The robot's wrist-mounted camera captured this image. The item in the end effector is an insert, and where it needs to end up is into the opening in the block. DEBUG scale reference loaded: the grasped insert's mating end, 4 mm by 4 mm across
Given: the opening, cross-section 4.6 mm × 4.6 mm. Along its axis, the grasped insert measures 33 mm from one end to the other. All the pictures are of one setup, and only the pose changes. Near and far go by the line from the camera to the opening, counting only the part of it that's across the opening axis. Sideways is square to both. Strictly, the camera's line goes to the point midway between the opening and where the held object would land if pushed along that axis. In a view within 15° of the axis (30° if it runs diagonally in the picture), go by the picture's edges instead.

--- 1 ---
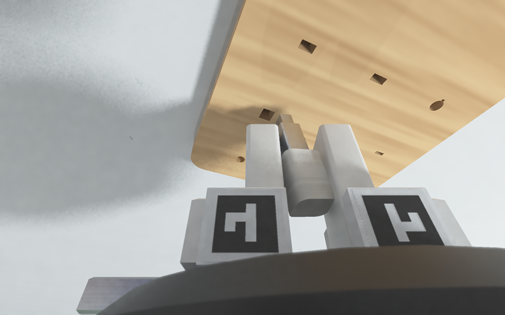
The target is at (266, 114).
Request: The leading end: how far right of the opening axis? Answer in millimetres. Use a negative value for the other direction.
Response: +6
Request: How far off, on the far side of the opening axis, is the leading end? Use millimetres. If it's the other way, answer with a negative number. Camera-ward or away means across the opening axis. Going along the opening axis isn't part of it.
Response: -4
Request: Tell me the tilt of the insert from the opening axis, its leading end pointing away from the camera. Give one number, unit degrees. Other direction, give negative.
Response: -4
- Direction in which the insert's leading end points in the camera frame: [-0.15, -0.78, 0.61]

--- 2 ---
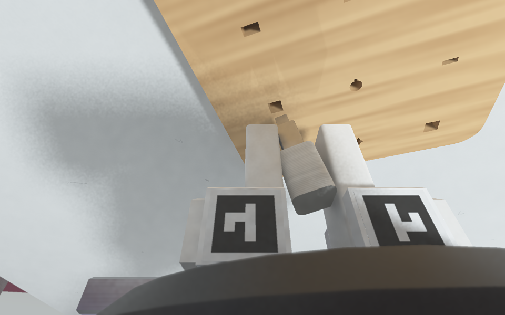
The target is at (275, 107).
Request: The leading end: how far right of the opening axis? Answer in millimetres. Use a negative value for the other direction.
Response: +2
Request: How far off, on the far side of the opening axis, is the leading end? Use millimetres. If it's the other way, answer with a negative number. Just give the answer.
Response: +1
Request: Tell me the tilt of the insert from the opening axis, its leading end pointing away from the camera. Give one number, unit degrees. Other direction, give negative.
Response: +2
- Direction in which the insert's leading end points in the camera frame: [-0.17, -0.70, 0.70]

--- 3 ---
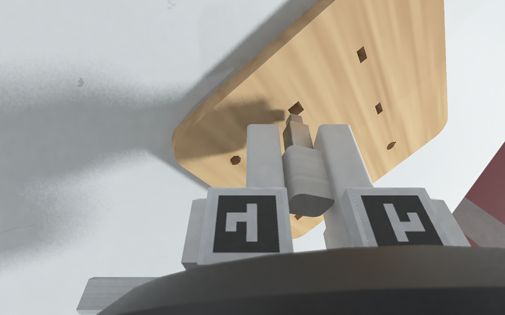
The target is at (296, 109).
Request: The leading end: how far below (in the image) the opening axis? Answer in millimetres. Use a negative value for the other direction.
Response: +3
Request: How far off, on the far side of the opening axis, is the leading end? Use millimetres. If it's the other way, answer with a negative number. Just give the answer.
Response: 0
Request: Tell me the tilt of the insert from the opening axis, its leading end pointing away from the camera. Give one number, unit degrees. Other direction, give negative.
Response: +7
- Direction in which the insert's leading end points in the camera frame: [0.00, -0.75, 0.66]

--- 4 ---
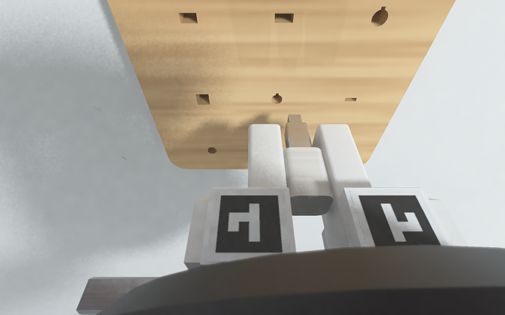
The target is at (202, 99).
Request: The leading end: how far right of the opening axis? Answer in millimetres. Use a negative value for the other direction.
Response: +32
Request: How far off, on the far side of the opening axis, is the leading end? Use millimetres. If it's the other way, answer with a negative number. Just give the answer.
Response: -1
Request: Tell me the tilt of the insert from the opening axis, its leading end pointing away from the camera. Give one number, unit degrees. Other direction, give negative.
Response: 0
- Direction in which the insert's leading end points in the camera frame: [0.00, -0.75, 0.66]

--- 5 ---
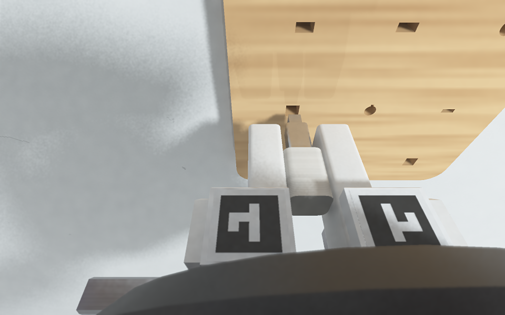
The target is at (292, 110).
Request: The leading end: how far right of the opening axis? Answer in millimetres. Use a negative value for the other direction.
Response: 0
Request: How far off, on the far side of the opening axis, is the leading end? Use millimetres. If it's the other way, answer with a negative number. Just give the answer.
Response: 0
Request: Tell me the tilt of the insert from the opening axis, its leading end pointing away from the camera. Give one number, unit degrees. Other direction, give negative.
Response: 0
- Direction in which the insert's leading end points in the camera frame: [0.00, -0.75, 0.66]

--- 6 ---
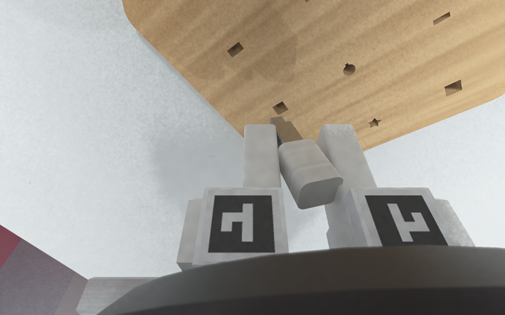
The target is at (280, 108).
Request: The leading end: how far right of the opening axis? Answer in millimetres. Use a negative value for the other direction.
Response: -2
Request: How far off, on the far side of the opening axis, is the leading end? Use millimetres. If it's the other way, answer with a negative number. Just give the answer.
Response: -4
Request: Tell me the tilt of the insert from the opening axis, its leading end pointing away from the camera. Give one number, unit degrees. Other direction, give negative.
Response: +4
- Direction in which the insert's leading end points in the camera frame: [-0.25, -0.63, 0.74]

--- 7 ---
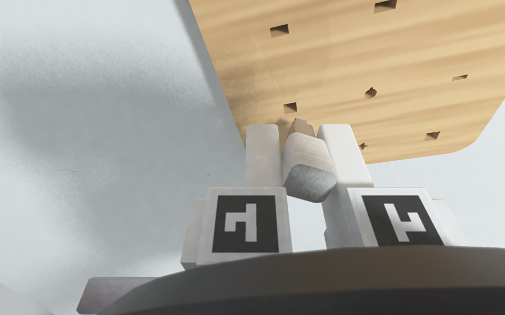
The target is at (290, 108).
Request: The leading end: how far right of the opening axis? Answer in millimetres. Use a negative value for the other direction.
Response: +2
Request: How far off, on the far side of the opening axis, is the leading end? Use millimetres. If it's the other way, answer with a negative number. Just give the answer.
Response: +2
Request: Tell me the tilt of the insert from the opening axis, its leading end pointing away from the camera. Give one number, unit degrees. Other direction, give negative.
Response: +19
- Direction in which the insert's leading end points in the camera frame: [0.09, -0.53, 0.84]
